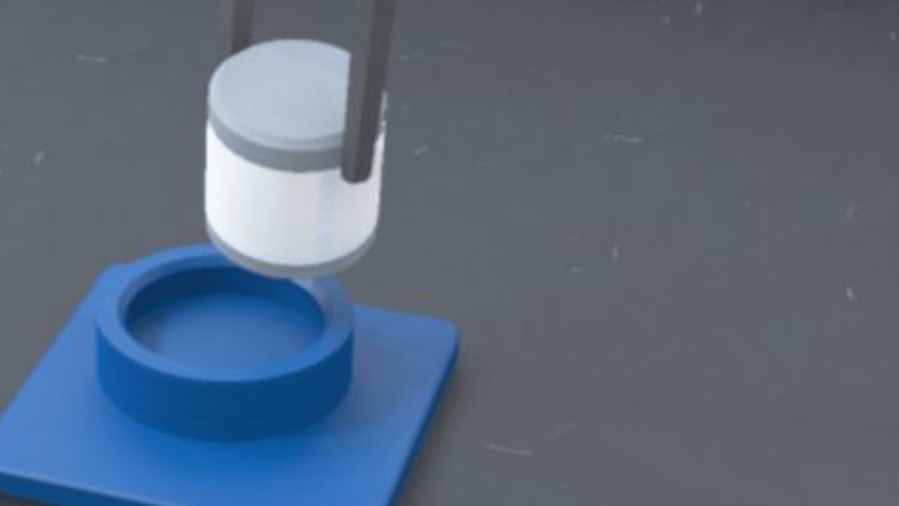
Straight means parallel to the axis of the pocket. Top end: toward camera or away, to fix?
away

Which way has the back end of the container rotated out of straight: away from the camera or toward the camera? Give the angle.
Toward the camera, 11.6°

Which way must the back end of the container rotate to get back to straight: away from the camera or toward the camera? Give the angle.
Away from the camera, 11.6°

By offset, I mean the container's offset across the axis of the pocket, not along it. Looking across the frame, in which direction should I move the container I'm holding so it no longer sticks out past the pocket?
To the left.

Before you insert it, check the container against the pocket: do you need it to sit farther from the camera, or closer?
Closer

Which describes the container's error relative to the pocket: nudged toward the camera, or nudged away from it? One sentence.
It's nudged away from the camera.

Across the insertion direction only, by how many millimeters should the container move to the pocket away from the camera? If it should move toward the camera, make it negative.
-10.5 mm
